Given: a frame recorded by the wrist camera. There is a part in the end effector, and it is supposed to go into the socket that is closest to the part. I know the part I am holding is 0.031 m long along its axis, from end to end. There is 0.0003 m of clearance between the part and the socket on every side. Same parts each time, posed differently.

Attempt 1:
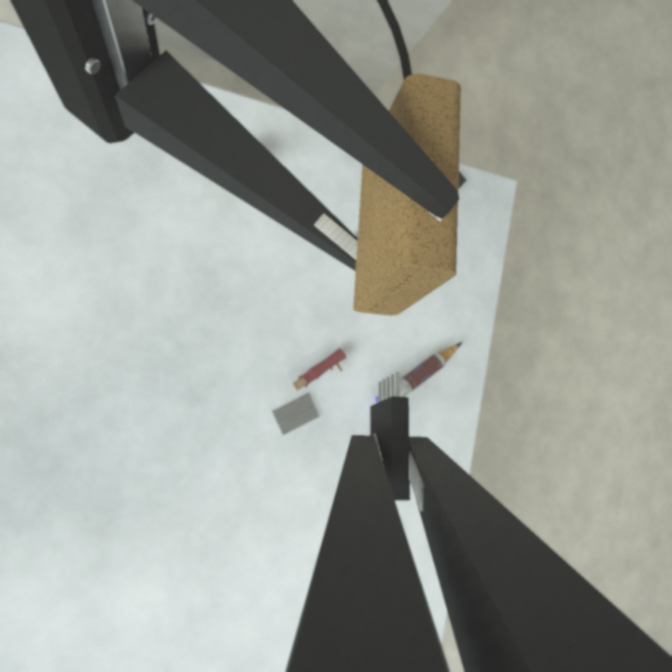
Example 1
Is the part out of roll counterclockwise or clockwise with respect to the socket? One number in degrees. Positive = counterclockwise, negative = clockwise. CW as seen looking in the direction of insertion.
-1
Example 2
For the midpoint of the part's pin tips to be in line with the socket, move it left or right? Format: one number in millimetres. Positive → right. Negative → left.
2.5
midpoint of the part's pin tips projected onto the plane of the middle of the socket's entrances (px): (392, 283)
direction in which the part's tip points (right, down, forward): [0.02, -0.96, 0.26]
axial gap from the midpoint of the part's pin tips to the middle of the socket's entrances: 25.8 mm

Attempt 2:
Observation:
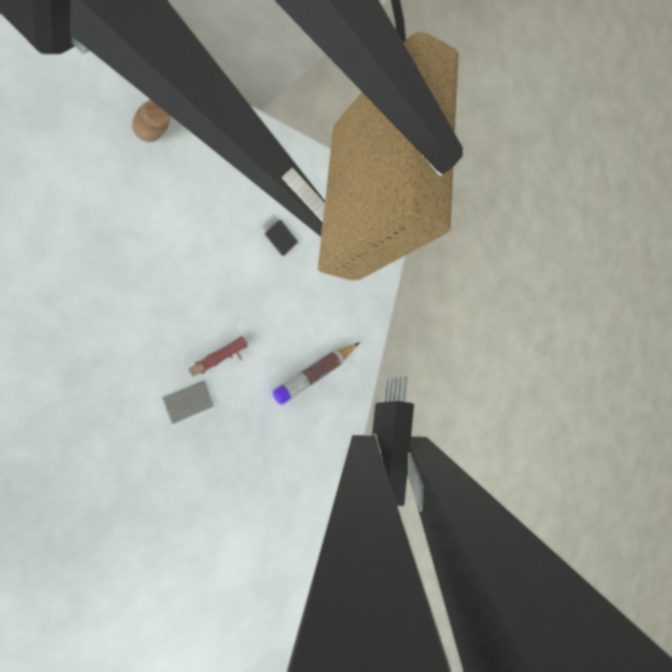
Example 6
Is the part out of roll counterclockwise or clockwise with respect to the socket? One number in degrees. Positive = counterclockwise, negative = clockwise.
14
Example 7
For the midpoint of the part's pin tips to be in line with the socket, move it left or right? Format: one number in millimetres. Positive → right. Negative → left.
-4.5
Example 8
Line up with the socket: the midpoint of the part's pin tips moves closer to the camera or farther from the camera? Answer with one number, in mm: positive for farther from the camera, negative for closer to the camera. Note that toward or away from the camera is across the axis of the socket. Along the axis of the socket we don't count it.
-4.4
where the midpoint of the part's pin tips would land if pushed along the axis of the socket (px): (405, 245)
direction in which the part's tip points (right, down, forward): [0.12, -0.98, 0.18]
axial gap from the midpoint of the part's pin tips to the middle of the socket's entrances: 37.6 mm

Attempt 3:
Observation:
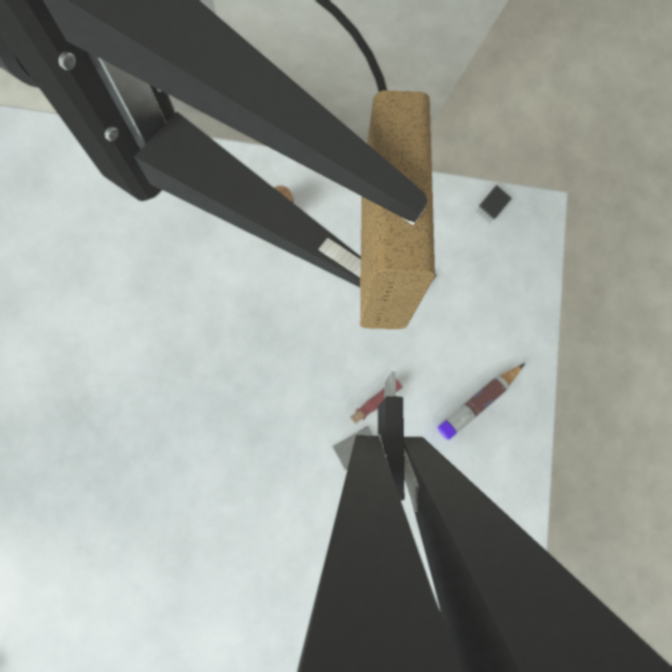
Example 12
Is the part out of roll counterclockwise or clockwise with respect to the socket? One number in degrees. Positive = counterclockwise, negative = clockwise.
0
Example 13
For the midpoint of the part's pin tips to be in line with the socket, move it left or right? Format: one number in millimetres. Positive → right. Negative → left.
0.0
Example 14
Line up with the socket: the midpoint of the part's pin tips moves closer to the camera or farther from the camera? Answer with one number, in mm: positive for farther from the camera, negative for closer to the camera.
0.0
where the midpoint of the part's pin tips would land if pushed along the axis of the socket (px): (389, 292)
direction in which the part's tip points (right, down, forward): [0.02, -0.96, 0.26]
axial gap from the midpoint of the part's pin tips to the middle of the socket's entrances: 24.0 mm

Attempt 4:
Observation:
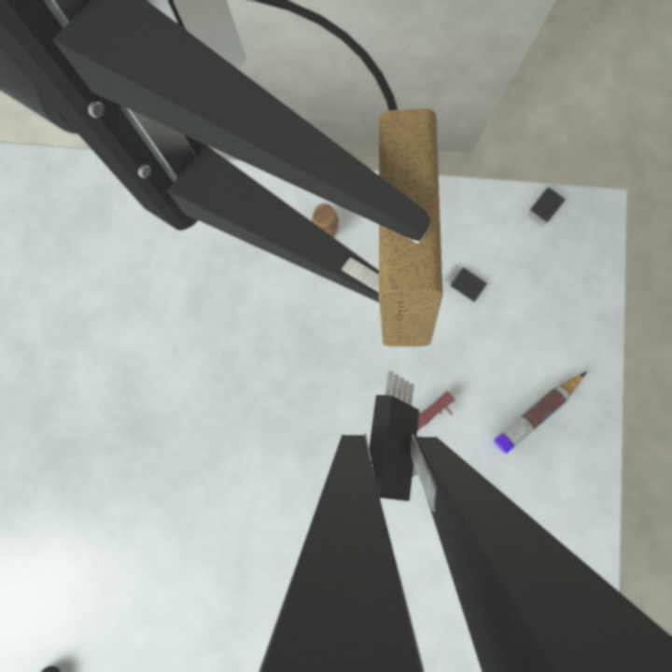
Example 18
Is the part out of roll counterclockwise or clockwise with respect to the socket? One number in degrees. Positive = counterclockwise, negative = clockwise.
24
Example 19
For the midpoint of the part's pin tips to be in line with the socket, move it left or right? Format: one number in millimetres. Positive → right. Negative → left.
0.0
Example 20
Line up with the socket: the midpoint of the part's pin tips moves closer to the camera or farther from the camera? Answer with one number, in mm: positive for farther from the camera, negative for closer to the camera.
-0.1
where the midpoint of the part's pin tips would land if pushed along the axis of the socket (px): (401, 311)
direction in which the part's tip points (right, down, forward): [0.15, -0.95, 0.26]
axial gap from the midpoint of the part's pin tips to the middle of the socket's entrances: 18.6 mm

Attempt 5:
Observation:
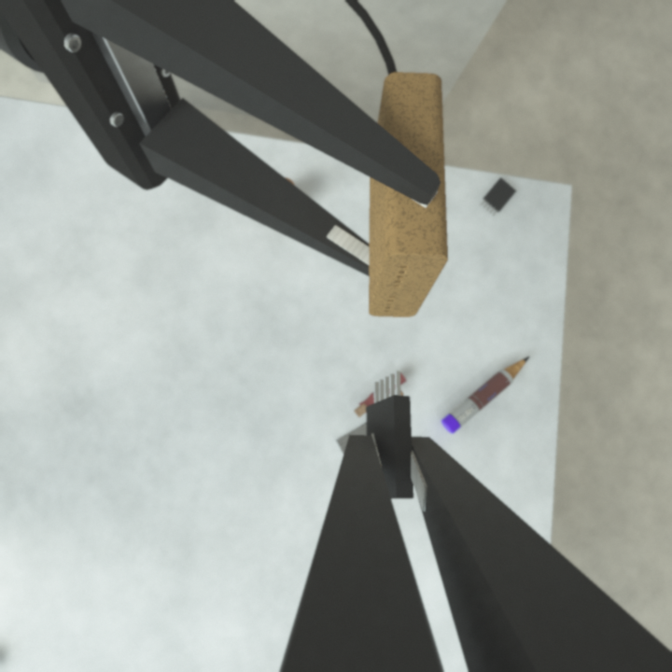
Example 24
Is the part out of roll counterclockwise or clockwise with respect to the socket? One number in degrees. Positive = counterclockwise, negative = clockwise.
-17
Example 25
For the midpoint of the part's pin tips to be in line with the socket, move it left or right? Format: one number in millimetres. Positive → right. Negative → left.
3.9
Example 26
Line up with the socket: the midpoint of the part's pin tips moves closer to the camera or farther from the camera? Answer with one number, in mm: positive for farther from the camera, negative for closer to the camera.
-2.9
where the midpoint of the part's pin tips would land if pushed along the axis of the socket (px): (386, 281)
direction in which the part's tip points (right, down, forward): [0.01, -0.96, 0.29]
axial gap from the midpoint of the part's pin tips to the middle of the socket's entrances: 27.2 mm

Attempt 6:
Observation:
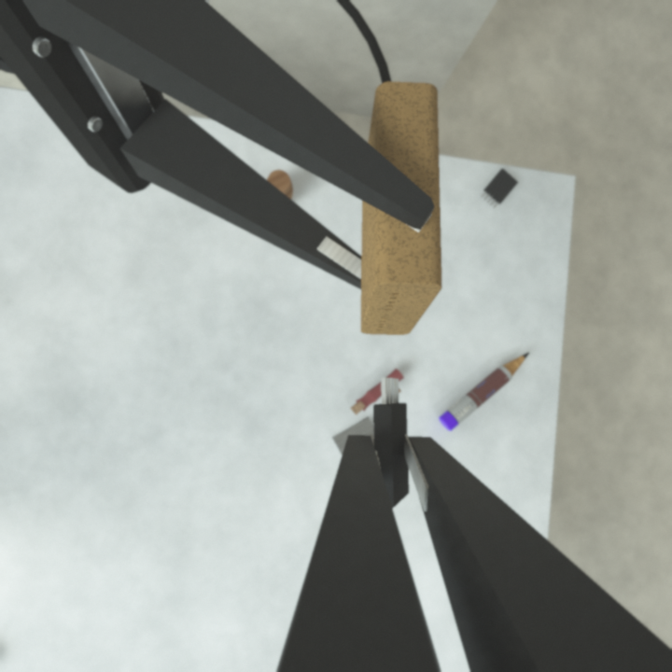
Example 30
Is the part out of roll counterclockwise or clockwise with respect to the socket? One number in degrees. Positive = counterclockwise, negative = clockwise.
21
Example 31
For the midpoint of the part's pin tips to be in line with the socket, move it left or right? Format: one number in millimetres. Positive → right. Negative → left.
0.4
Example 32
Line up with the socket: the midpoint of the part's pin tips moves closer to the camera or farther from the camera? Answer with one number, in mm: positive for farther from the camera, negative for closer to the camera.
-5.2
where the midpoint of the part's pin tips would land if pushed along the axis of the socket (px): (390, 308)
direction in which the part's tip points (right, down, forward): [-0.01, -0.99, 0.11]
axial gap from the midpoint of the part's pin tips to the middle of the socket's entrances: 19.0 mm

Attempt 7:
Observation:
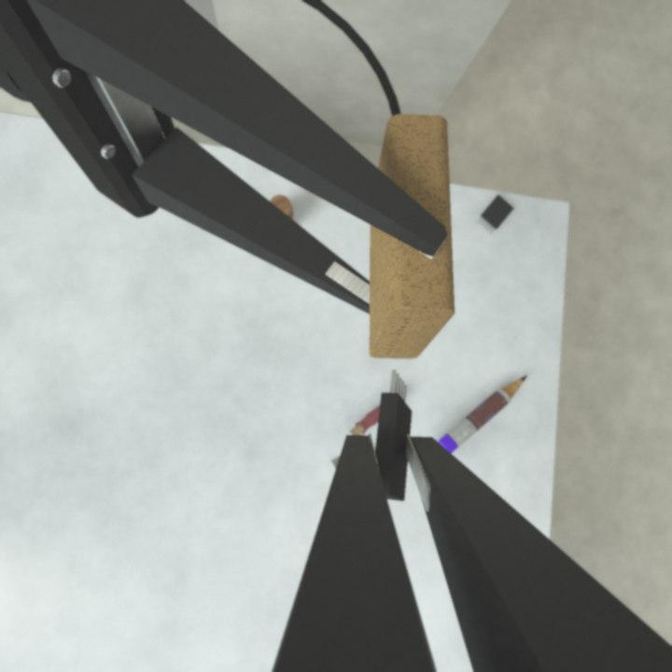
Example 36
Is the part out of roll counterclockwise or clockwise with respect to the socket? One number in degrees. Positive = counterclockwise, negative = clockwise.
21
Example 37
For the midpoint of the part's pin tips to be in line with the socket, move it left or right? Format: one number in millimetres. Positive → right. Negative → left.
1.2
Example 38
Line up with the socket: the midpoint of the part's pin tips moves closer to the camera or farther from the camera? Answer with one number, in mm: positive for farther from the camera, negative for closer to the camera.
-6.2
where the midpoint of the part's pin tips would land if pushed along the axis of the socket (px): (399, 333)
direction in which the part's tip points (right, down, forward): [0.13, -0.93, 0.33]
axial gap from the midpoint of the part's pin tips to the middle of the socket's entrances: 12.3 mm

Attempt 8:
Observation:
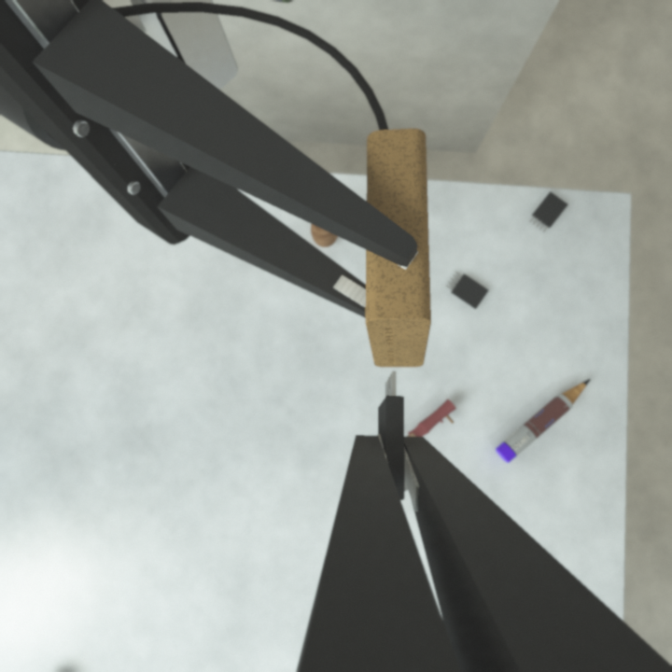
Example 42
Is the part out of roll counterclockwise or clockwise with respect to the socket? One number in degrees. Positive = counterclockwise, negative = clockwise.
-8
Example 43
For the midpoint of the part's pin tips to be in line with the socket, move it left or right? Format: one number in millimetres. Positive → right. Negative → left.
-0.1
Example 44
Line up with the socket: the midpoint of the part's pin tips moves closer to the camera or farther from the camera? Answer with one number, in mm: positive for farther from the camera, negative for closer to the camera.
-1.9
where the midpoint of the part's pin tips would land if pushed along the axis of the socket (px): (390, 338)
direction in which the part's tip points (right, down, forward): [0.03, -0.96, 0.28]
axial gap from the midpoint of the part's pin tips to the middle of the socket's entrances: 10.6 mm
